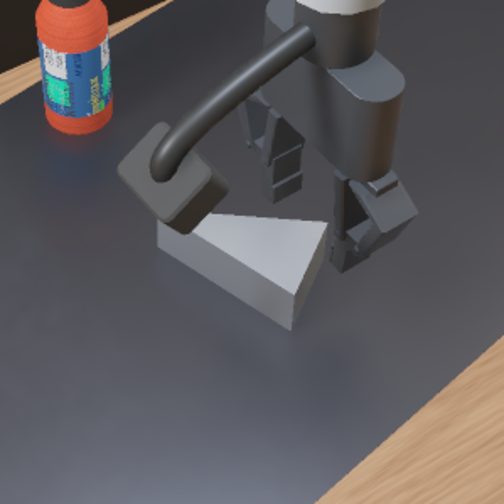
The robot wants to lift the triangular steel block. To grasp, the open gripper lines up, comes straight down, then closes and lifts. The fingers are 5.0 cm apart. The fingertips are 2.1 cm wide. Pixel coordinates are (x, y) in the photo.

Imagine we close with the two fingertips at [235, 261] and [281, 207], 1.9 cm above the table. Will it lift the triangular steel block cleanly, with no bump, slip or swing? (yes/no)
no
